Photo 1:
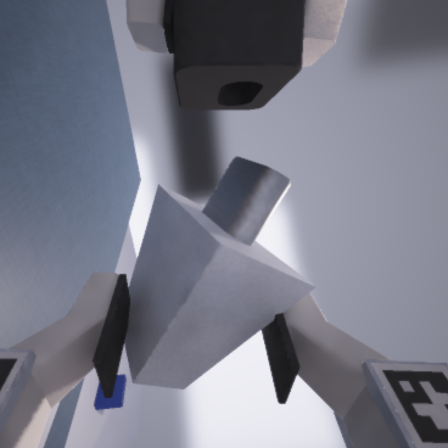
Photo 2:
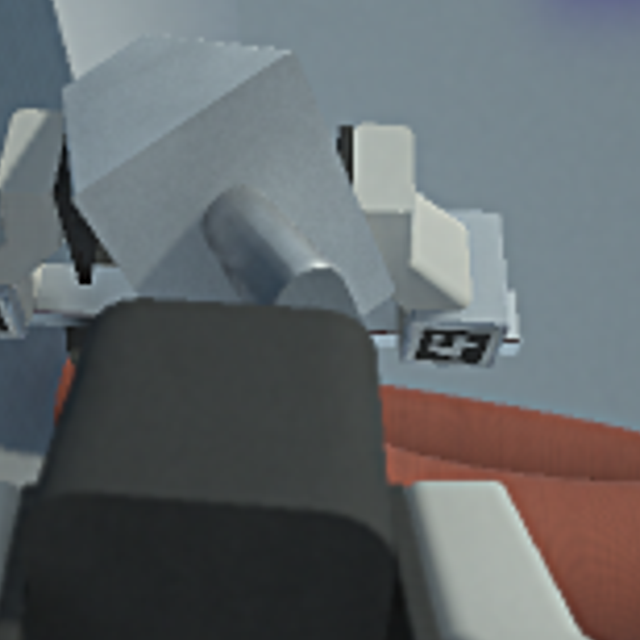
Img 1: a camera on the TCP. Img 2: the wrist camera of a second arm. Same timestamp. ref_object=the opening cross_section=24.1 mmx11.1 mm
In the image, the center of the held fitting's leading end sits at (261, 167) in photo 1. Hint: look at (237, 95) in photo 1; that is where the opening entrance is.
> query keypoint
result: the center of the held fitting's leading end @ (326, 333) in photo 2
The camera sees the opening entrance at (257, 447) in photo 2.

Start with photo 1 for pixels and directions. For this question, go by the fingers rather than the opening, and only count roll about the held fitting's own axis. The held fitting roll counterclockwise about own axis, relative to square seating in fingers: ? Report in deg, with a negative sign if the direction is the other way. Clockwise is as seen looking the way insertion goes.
-26
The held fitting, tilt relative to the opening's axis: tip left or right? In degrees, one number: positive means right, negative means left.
+29
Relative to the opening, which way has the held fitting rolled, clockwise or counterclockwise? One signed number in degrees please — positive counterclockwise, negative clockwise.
-26
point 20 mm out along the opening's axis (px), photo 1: (235, 165)
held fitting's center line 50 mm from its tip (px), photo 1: (177, 304)
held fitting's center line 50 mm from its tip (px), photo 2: (175, 162)
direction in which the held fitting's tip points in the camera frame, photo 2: [0.40, 0.49, -0.78]
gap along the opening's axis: 20.8 mm
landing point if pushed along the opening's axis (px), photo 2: (327, 452)
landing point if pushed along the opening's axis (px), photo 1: (263, 95)
